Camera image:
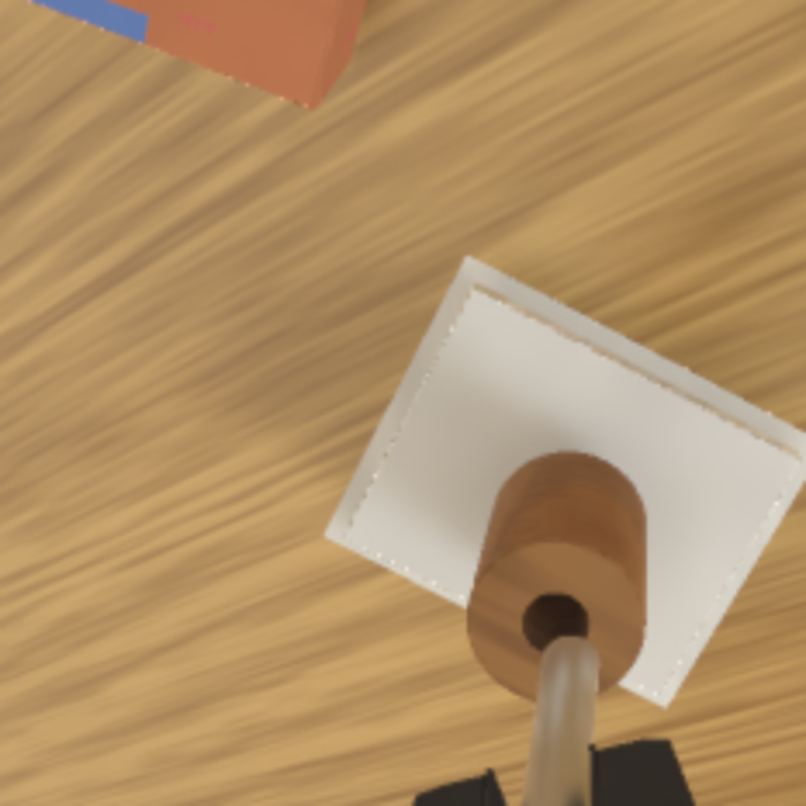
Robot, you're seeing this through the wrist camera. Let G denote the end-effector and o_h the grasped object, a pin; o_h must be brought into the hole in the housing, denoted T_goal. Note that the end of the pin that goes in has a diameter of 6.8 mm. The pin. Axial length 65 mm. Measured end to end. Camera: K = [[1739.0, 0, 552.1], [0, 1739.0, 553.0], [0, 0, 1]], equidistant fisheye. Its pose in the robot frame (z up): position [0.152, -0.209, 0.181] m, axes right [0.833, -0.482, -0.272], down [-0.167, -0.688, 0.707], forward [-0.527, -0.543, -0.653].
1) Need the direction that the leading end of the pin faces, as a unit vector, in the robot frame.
[-0.39, -0.29, -0.87]
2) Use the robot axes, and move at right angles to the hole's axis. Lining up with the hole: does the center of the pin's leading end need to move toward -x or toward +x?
-x
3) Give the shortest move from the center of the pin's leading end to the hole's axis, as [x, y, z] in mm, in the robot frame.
[-1.7, 1.6, 0.2]
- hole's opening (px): (555, 624)
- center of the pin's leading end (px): (570, 662)
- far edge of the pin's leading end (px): (567, 688)
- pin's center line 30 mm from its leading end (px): (557, 783)
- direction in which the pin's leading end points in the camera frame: [0.05, -0.35, 0.93]
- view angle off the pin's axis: 24°
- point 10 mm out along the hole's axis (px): (551, 657)
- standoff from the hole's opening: 9.8 mm
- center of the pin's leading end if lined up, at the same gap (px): (551, 656)
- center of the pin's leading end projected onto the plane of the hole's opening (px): (574, 629)
